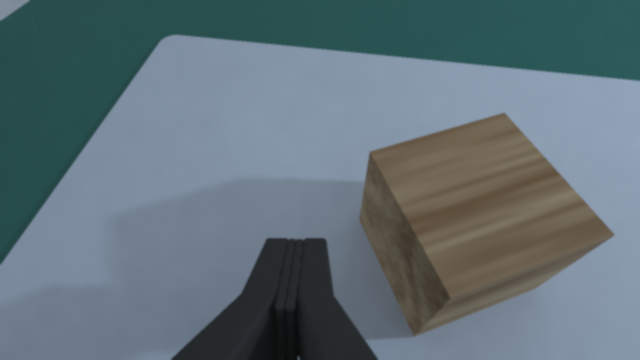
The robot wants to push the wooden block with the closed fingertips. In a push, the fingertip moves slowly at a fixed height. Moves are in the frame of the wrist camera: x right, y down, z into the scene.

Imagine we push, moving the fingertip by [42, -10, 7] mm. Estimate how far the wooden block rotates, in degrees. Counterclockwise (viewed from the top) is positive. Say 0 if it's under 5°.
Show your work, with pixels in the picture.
The push goes from [296, 266] to [420, 231].
In the picture, it goes mostly right.
The center of mass is at [458, 225]. Projected to the push's height, it's at [464, 217].
The push's line passes through the center of mass.
Pushing right, through the center of mass, slides it with almost no turn.
Answer: 0
